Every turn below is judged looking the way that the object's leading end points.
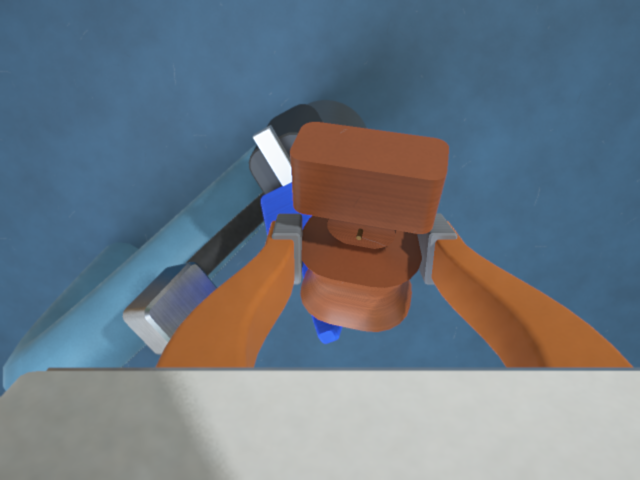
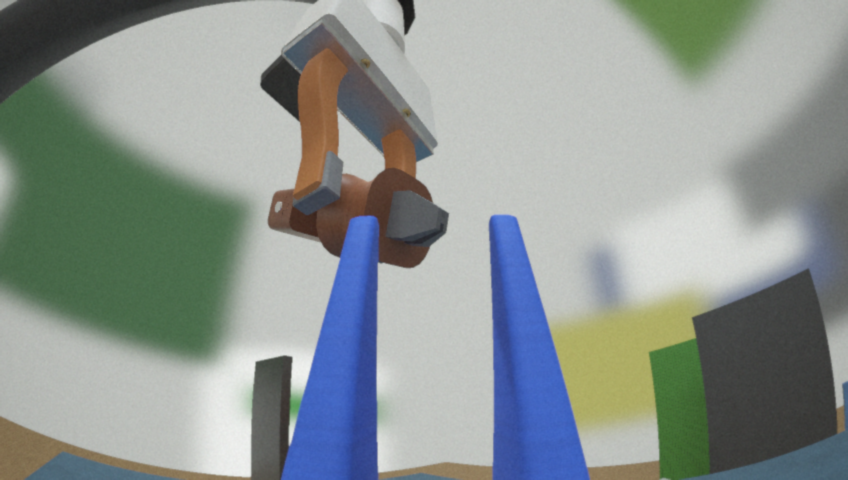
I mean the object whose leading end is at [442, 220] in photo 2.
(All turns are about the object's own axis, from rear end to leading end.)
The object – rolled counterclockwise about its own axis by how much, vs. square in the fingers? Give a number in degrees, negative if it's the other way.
-14
